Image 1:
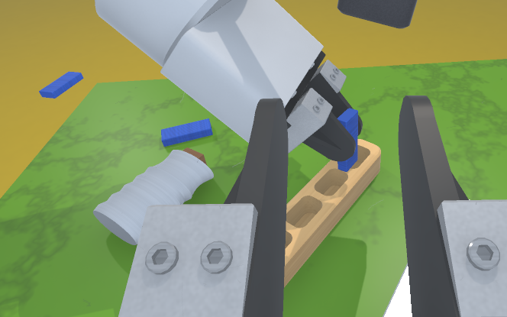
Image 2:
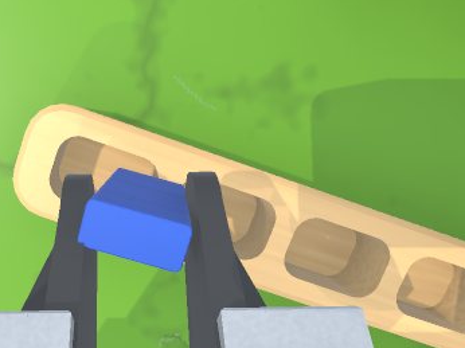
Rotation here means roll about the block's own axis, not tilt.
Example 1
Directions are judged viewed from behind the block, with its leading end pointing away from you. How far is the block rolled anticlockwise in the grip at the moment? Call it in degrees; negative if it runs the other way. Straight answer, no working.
-16
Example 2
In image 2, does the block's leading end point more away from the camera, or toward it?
away
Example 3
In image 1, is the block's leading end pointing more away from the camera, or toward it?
away
